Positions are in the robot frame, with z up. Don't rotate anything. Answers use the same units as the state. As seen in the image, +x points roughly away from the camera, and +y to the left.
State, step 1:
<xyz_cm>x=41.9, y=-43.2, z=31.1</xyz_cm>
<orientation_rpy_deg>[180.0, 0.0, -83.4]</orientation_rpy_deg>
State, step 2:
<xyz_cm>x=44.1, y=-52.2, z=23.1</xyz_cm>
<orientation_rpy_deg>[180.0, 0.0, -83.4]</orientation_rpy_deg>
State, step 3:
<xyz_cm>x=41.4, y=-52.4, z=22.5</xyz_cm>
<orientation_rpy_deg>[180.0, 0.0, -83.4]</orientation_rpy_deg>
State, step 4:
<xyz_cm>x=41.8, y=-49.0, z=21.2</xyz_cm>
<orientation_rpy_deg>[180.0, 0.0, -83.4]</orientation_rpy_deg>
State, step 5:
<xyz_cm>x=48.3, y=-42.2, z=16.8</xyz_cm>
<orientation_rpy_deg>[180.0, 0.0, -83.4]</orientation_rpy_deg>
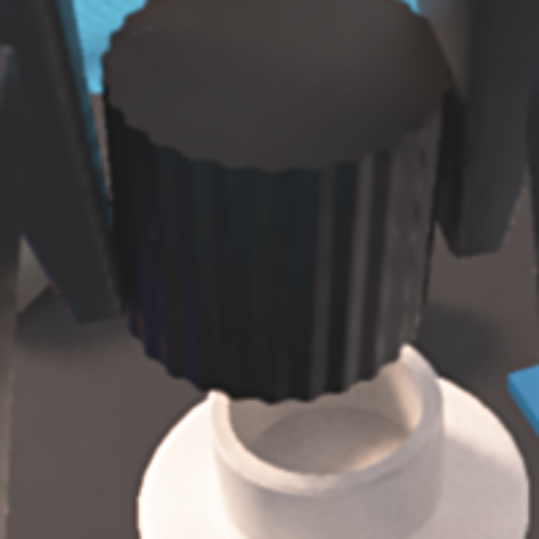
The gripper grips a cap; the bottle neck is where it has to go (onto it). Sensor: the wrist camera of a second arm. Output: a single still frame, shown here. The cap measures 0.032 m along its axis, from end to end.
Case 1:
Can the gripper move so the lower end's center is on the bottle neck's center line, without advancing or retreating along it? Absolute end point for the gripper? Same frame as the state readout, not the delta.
x=48.1, y=-42.7, z=16.8
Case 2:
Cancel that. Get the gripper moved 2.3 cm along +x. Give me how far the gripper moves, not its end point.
x=2.3, y=0.0, z=0.0
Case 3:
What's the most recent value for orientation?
[180.0, 0.0, -83.4]
